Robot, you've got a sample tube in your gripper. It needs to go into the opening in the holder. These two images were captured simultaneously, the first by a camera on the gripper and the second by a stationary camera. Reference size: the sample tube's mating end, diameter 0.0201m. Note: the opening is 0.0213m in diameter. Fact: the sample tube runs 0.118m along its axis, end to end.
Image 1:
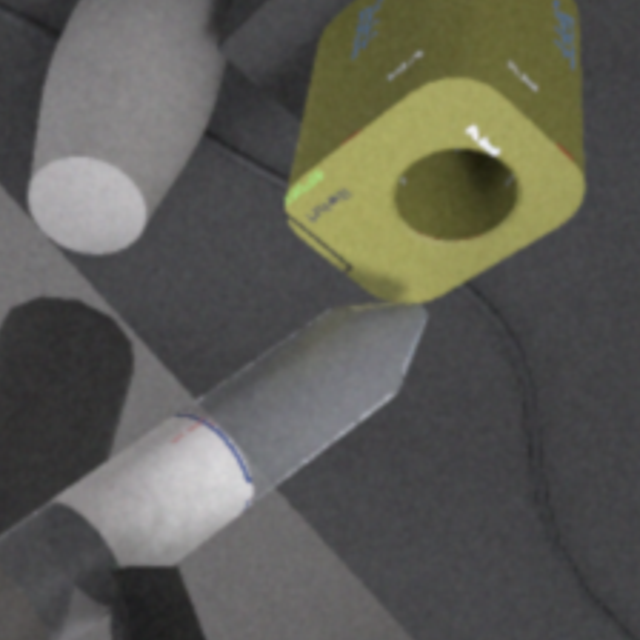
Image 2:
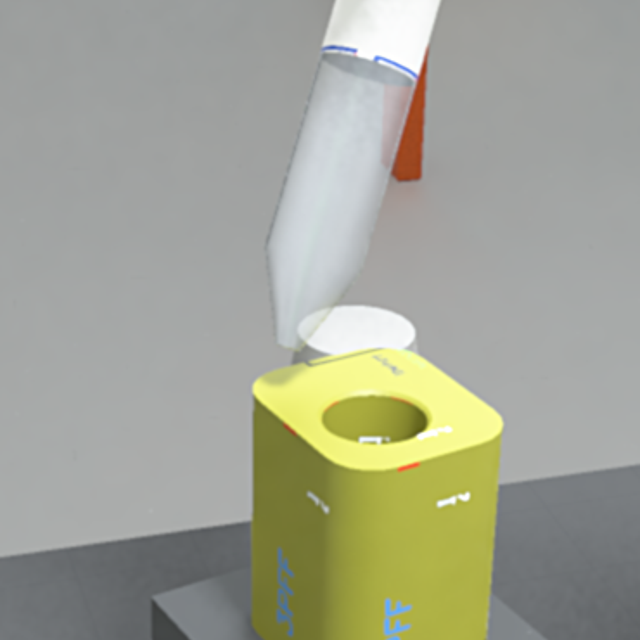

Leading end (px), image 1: (415, 312)
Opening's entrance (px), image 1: (454, 199)
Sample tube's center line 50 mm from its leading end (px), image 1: (241, 439)
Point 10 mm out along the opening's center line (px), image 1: (452, 234)
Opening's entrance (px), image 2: (375, 416)
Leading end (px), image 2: (287, 347)
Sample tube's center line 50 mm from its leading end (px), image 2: (356, 110)
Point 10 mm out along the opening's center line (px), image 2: (376, 371)
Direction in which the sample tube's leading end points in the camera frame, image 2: [-0.27, 0.96, -0.08]
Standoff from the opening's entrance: 10.2 mm
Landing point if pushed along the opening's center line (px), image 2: (286, 392)
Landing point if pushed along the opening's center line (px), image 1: (419, 277)
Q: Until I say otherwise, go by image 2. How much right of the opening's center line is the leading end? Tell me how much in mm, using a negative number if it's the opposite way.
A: -17.8
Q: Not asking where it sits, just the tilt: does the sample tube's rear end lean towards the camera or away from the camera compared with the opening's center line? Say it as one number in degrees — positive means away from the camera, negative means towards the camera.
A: 30.5
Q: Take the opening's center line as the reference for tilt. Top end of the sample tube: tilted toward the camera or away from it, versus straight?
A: Away
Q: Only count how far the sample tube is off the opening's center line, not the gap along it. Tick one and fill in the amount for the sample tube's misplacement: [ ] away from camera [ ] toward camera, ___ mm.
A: Away from camera, 8.9 mm
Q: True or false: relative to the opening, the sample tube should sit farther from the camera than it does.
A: False
